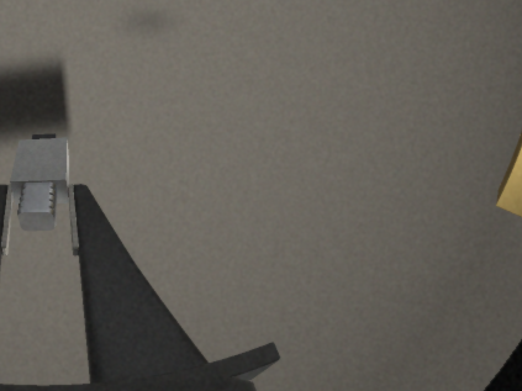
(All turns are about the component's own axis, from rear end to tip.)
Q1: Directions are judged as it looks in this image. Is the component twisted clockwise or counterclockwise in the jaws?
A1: Counterclockwise
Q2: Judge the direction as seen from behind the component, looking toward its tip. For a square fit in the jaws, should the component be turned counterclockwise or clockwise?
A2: Clockwise
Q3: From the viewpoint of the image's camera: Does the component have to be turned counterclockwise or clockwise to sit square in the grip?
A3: Clockwise
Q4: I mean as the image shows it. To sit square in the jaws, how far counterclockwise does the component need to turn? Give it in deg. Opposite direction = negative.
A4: -6
